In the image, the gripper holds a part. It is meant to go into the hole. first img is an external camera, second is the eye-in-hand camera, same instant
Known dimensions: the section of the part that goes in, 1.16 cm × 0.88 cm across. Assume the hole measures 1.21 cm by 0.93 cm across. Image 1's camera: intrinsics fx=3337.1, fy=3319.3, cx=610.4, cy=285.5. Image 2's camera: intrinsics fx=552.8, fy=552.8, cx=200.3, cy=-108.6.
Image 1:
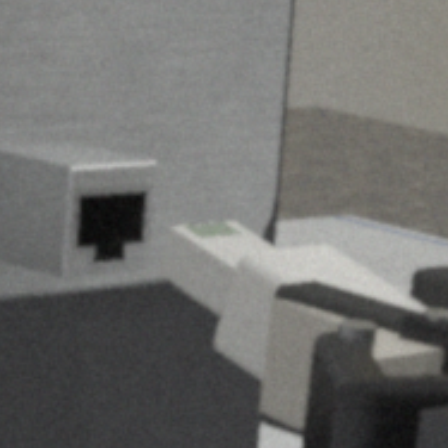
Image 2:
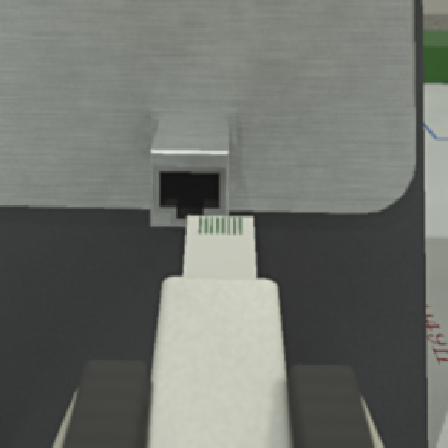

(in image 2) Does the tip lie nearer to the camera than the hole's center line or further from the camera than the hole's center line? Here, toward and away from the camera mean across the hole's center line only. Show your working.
Image 2: tip at (220, 230), hole at (189, 189)
Image 1: tip at (195, 245), hole at (111, 219)
Let g be the gap along the axis, d the offset away from image 2's camera, and s the offset to the right in image 2
s ≈ 6.3 mm
In image 2 it looks 5.7 mm out along the axis: 0.45 g + 0.89 d - 0.05 s = 5.7
In image 1 it looks 11.5 mm out along the axis: 0.7 g + 0.12 d + 0.7 s = 11.5
Solving: g = 9.8 mm, d = 1.8 mm
=> further
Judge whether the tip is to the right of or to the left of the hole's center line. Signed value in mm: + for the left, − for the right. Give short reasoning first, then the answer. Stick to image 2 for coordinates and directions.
Tip at (220, 230), hole at (189, 189)
Gap along the axis ≈ 9.8 mm
Pushed straight in, it lands at (220, 201)
Its miss has a component of 31.9 px to the right
Scale that way ≈ 5.05 px/mm
Offset = 31.9 / 5.05 = 6.3 mm
=> -6.3
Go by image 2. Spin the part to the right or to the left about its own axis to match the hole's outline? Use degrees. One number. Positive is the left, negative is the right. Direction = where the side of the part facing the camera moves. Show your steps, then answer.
Across its tip, its midline runs from (188, 229) to (252, 231)
Matched to the hole, that would run from (188, 229) to (252, 231)
So it's rolled about 0°
=> 0
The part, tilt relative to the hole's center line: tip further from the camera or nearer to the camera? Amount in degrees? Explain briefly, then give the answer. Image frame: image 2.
If it were straight, the part would be seen about 30° from end-on
It's seen about 46° from end-on
Its rear end leans 46 - 30 = 16° further from the camera, so its tip points nearer to the camera
=> nearer, 16°
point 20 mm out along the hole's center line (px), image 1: (217, 245)
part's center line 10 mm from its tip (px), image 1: (245, 278)
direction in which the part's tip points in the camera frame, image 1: [-0.72, -0.44, 0.54]
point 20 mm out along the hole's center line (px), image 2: (182, 252)
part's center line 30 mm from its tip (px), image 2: (218, 427)
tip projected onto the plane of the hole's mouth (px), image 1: (144, 232)
